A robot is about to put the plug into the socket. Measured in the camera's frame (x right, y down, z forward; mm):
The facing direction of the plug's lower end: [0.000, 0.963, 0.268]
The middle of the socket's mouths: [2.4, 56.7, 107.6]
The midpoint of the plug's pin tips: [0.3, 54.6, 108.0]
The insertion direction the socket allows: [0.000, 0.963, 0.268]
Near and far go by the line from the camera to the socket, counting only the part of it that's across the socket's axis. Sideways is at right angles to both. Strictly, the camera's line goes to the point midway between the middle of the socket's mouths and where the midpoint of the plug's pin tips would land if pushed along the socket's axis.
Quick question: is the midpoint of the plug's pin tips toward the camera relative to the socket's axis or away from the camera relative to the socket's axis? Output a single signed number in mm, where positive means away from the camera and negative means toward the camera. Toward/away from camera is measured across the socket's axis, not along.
0.9
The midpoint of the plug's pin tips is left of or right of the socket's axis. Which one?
Left
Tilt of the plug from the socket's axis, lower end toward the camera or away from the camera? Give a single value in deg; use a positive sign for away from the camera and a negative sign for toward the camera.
0
